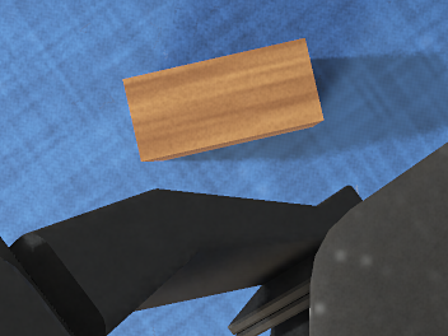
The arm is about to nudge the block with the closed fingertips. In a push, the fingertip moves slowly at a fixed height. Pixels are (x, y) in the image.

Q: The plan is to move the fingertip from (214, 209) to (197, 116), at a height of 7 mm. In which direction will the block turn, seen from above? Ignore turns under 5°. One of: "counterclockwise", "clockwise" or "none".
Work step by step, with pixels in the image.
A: In the image, it goes mostly up.
The center of mass is at (226, 105).
The push's line passes left of the center of mass.
Pushing up, left of the center of mass, turns it clockwise.
Answer: clockwise
